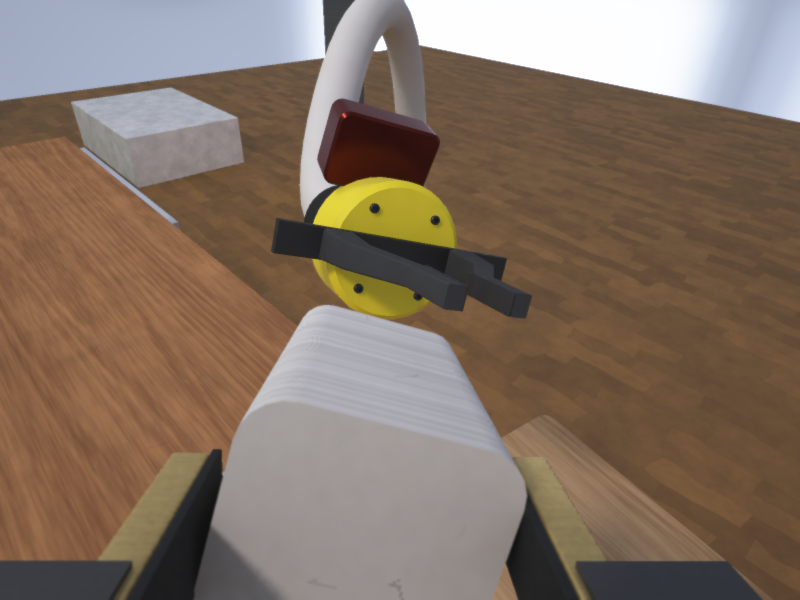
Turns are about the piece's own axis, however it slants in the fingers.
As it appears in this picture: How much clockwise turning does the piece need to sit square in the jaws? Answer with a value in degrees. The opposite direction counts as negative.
-14

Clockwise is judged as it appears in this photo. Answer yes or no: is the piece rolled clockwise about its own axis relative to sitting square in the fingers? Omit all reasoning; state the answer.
yes

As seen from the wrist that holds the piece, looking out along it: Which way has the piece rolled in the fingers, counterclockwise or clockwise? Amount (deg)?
clockwise, 14°

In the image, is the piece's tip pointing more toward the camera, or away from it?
away
